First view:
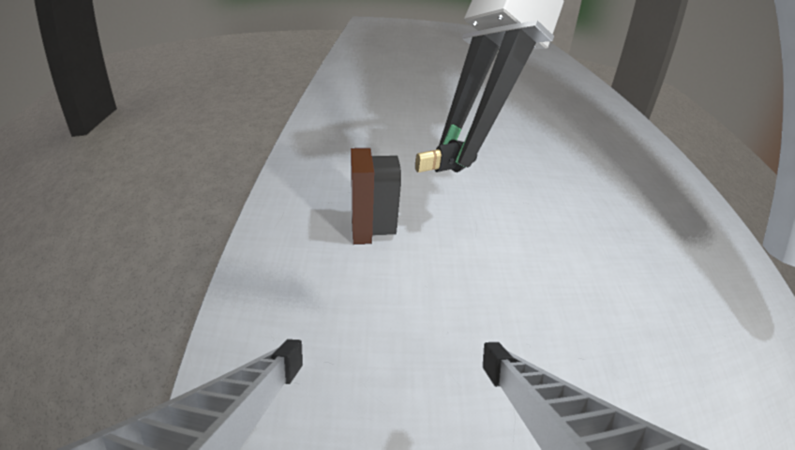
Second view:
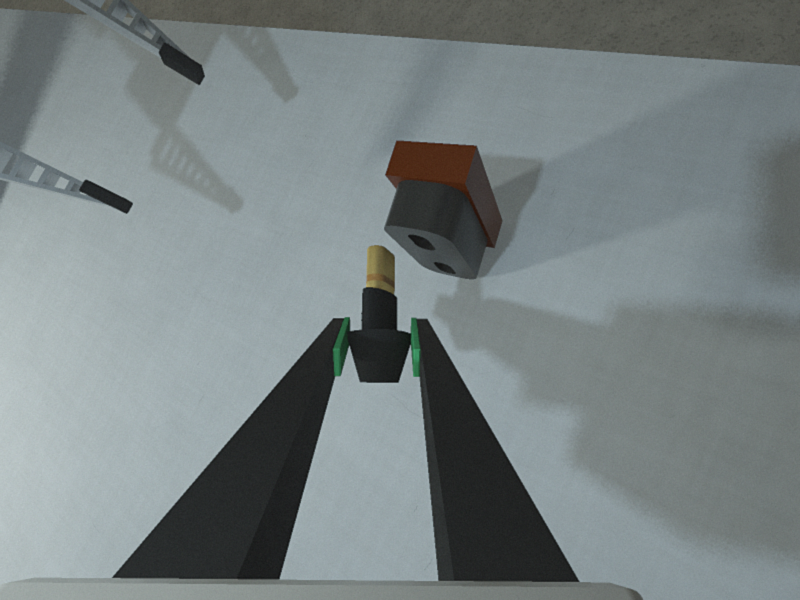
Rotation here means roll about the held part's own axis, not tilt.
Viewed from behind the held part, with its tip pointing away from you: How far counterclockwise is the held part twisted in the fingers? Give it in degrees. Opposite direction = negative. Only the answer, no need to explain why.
22

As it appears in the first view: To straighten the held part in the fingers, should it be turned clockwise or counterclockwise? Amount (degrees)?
22° counterclockwise

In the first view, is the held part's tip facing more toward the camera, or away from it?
toward

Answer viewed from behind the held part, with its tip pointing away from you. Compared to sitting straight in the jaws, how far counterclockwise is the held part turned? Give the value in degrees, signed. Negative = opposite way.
22
